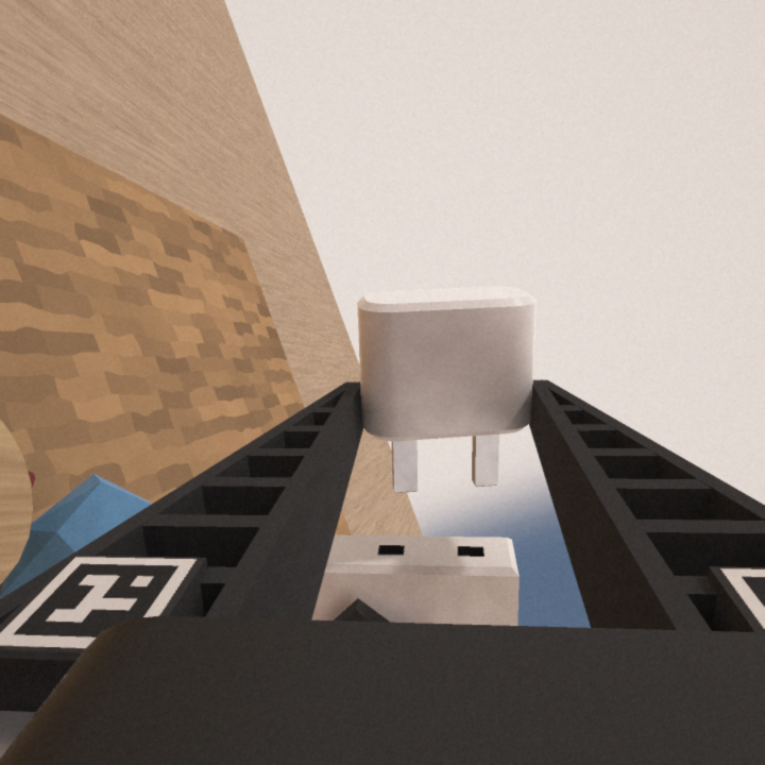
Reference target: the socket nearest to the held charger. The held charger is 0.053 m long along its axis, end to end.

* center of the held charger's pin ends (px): [445, 486]
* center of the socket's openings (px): [430, 550]
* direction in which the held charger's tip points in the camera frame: [0.03, 0.96, 0.29]
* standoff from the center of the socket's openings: 18 mm
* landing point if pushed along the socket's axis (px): [445, 546]
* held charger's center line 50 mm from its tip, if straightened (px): [442, 305]
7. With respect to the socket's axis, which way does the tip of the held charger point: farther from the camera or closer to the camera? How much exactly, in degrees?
0 degrees
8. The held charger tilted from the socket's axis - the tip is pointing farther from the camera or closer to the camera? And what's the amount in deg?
0 degrees
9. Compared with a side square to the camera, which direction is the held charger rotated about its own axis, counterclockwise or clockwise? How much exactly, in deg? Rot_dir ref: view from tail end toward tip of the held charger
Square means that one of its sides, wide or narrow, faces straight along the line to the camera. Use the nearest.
counterclockwise, 12 degrees
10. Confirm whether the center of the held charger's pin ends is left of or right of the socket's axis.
right
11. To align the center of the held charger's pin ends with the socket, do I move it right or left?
left
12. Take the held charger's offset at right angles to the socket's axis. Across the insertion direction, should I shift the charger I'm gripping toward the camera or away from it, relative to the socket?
I should shift it toward the camera.
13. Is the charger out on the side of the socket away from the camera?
Yes
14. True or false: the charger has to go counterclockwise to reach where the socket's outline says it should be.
False.
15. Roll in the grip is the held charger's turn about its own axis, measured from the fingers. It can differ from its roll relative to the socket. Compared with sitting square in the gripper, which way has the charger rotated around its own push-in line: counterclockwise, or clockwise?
It has rotated counterclockwise, by 12 degrees.
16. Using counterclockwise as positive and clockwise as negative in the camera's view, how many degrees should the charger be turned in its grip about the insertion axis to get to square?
-12°
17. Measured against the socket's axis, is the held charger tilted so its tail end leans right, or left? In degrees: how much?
right, 1 degree
